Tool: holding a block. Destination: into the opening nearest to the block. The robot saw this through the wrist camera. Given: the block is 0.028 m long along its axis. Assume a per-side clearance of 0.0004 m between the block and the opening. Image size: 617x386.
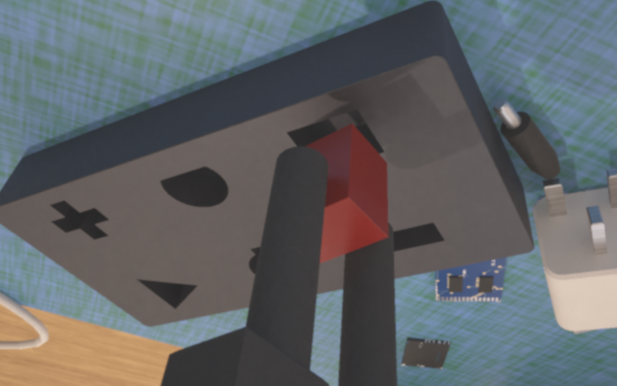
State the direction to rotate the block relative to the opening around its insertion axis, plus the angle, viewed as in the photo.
clockwise, 7.9°
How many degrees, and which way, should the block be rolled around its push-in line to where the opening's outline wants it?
7.9° clockwise.
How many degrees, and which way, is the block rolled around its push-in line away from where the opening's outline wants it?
7.9° counterclockwise.
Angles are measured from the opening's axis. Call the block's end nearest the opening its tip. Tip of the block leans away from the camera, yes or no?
Yes
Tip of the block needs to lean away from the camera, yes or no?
No
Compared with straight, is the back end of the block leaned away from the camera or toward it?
Toward the camera
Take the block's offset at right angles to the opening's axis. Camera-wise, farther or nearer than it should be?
Nearer
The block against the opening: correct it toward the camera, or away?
away
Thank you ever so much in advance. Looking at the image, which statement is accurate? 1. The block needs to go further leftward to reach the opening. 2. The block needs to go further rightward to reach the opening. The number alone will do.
1
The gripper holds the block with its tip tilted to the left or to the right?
The tip is tilted to the left.
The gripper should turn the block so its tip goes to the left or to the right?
So the tip goes to the right.
